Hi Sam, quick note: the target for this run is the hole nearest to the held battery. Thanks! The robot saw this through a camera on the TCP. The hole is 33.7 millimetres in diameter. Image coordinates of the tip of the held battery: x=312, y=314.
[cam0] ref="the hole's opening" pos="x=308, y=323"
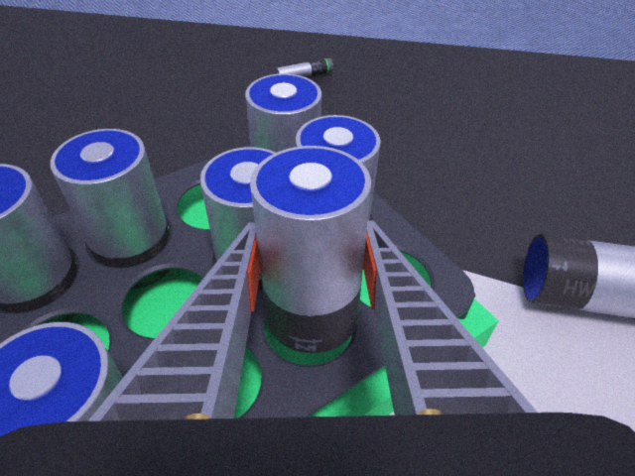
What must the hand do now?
Tilt the held battery's upper end 2.9° nearer to the camera, pivoting on its tip. Move the held battery 1 mm to the left and 2 mm further from the camera. Then slide it straight in.
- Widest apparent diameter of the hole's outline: 89 px
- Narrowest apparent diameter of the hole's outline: 76 px
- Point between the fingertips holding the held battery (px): x=311, y=239
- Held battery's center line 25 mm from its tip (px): x=312, y=267
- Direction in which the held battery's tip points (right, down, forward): [0.00, 0.72, 0.70]
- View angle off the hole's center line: 32.9°
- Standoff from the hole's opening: 9 mm
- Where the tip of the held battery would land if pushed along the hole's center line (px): x=312, y=327
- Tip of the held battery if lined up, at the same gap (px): x=309, y=309
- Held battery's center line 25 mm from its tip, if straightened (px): x=313, y=270
